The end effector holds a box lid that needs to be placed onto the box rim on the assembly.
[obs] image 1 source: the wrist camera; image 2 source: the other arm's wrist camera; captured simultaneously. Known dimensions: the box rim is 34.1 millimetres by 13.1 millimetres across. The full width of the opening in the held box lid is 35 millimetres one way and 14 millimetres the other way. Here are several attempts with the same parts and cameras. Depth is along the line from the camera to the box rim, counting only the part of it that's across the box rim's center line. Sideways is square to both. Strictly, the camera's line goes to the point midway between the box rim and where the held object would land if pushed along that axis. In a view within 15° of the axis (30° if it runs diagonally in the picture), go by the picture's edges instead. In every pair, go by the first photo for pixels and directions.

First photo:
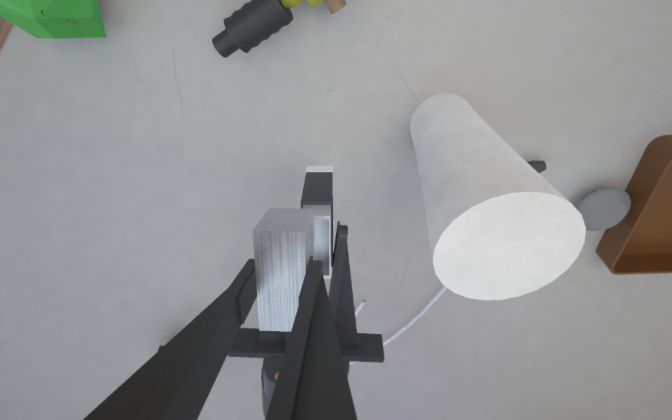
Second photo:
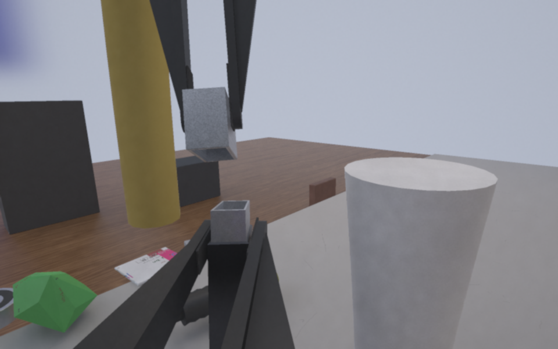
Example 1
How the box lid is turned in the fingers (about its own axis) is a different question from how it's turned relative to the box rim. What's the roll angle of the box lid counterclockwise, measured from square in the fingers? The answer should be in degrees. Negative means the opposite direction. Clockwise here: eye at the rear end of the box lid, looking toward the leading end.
0.0
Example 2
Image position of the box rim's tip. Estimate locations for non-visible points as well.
[316, 248]
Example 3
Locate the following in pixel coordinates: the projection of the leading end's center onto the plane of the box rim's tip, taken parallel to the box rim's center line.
[297, 228]

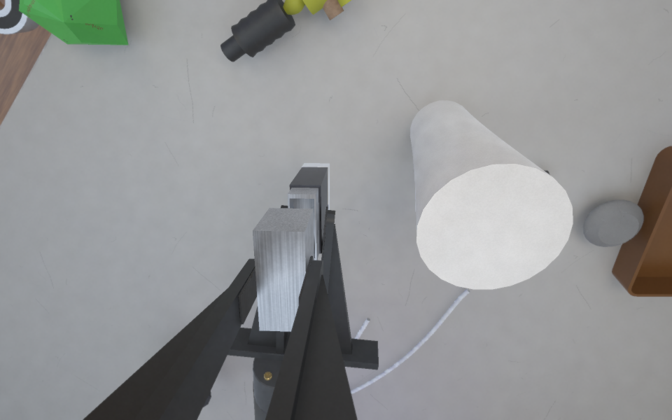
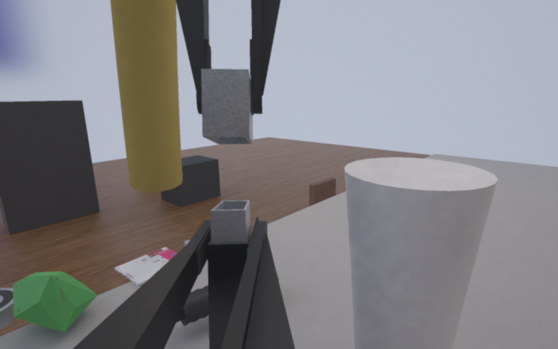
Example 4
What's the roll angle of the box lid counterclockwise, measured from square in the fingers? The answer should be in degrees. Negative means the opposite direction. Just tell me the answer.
0.0
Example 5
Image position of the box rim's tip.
[302, 229]
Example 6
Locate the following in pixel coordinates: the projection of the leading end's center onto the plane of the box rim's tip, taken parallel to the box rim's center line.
[302, 229]

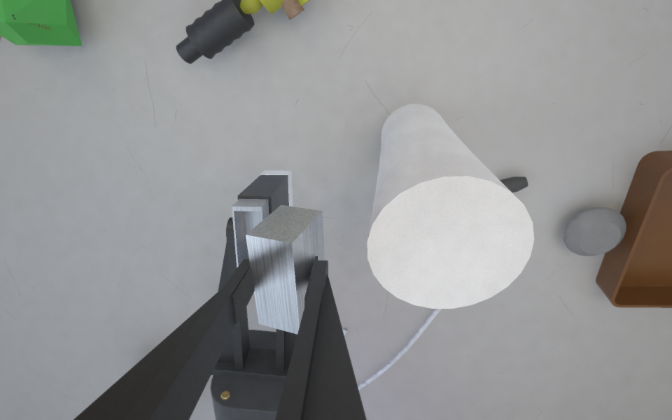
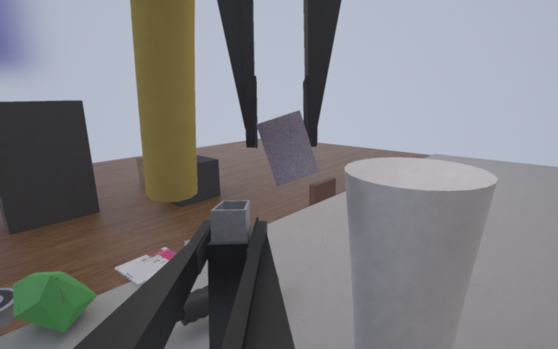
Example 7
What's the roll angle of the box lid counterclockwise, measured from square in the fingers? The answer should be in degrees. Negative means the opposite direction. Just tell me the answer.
1.3
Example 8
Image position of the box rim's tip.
[249, 243]
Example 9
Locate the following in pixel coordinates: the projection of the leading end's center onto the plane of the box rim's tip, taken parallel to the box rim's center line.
[309, 237]

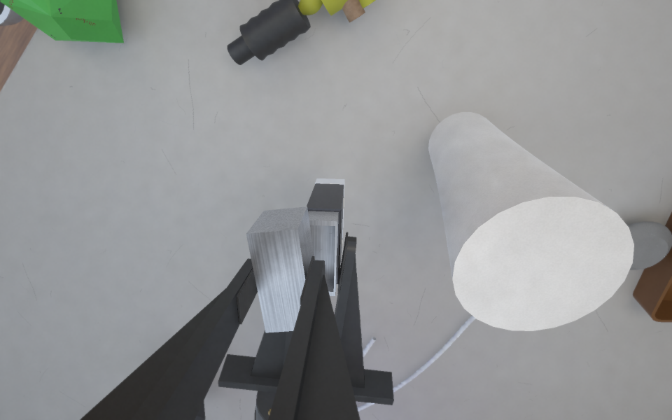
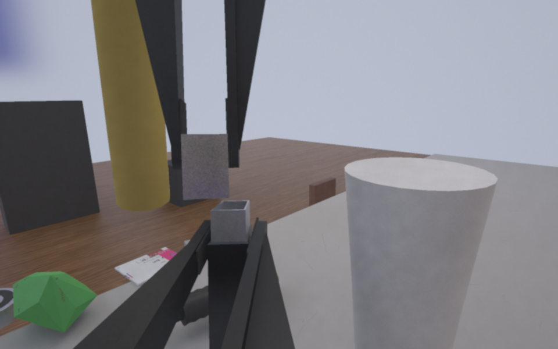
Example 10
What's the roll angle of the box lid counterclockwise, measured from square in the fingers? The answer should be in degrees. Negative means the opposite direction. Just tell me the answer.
6.6
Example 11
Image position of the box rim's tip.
[320, 259]
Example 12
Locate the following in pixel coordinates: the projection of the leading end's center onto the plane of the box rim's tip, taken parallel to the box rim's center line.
[294, 249]
